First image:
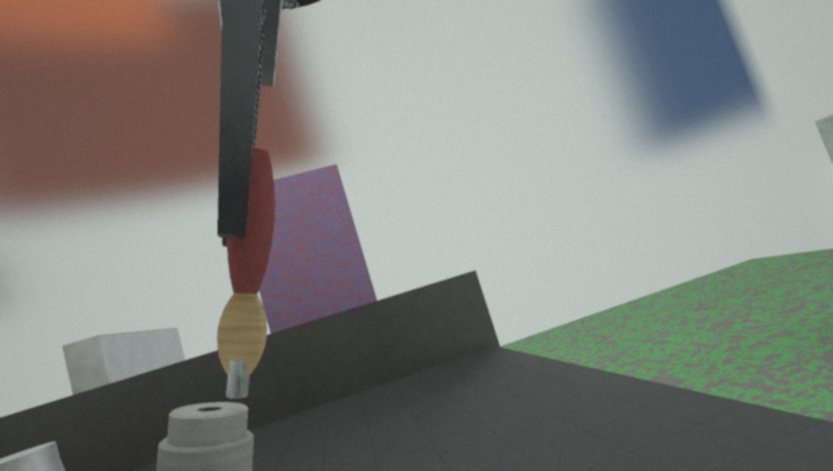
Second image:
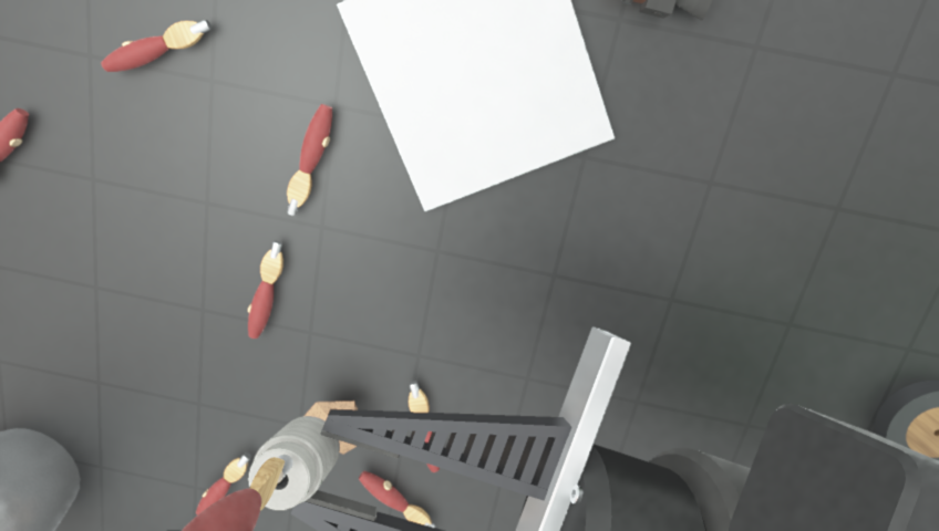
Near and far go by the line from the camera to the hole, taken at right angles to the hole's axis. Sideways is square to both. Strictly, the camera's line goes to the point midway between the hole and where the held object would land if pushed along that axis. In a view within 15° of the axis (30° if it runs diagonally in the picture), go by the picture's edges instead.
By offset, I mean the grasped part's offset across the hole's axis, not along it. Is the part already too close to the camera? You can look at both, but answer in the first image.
Yes
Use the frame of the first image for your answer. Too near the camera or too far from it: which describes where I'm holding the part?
Too near the camera.
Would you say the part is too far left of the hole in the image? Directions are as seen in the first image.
No
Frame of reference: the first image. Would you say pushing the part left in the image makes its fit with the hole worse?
No
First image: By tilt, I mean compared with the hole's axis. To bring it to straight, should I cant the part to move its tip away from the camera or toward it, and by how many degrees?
Tip toward the camera, 2°
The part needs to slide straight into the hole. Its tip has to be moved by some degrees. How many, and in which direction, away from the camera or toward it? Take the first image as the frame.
2 degrees, toward the camera.
